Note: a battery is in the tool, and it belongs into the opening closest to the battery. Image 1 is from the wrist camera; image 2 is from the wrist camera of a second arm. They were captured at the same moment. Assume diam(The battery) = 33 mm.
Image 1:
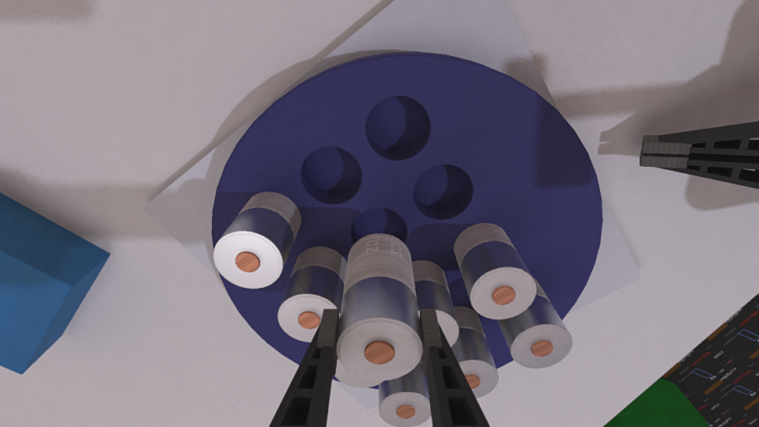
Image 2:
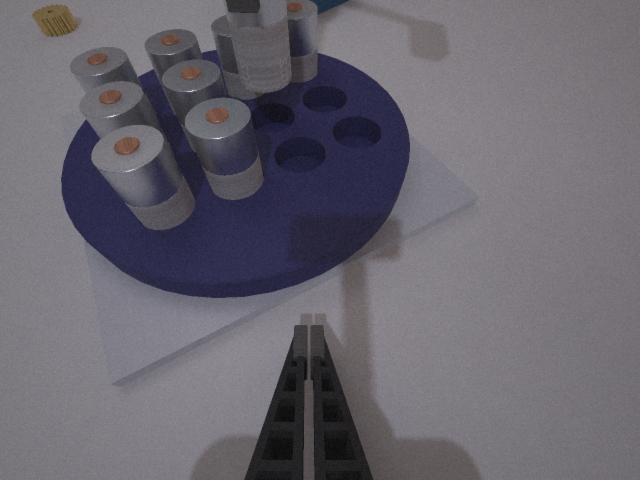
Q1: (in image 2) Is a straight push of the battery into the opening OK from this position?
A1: Yes. It's lined up and straight, so slide it straight in.
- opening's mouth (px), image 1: (379, 233)
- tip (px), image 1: (379, 260)
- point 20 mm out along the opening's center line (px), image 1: (378, 251)
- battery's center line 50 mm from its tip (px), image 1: (379, 330)
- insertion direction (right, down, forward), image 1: [0.00, -0.45, 0.89]
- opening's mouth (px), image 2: (271, 117)
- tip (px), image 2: (266, 78)
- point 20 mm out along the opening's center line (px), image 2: (267, 91)
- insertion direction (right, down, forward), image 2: [0.02, 0.53, 0.85]
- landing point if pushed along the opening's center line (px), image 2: (271, 117)
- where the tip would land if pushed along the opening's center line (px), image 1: (379, 233)
